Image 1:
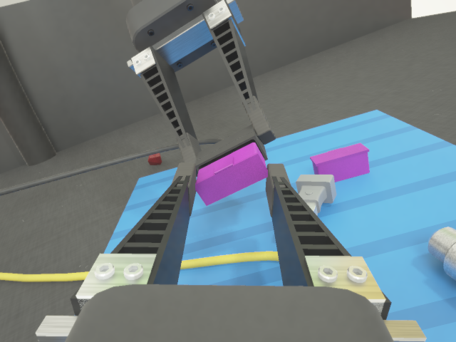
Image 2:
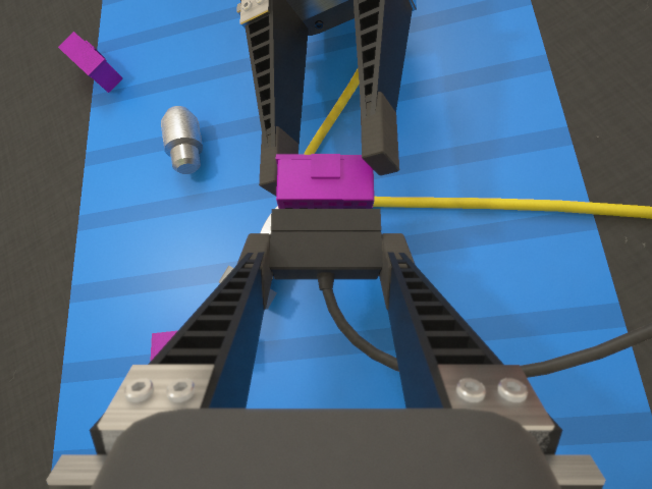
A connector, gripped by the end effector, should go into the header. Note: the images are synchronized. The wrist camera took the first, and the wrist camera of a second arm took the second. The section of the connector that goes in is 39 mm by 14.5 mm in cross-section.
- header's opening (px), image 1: (231, 163)
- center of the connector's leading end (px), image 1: (231, 165)
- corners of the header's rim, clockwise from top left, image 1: (197, 167), (253, 138), (265, 158), (209, 186)
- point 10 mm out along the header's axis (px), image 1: (230, 169)
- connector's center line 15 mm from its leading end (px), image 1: (231, 177)
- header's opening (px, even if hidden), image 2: (325, 217)
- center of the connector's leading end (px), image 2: (325, 206)
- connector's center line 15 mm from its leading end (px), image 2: (325, 173)
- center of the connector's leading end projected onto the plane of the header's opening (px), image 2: (325, 217)
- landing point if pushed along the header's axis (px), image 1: (231, 162)

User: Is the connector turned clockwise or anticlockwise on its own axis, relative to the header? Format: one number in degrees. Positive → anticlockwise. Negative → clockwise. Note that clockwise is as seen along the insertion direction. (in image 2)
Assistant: 0

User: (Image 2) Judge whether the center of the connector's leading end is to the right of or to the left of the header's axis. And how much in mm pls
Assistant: 0 mm

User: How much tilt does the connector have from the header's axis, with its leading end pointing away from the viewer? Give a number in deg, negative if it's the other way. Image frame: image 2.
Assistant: 0

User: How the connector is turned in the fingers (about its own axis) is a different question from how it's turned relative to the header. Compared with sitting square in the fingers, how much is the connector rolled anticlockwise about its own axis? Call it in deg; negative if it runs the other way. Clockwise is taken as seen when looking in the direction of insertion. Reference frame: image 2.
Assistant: 29

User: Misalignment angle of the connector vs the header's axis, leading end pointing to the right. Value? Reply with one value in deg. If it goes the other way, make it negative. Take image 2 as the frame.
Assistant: 0

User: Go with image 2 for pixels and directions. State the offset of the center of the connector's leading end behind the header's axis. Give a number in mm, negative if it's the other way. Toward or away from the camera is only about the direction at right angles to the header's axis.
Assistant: 0

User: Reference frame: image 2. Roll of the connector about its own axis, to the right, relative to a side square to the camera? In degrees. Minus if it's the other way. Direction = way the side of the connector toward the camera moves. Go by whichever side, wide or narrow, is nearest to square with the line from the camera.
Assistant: 0
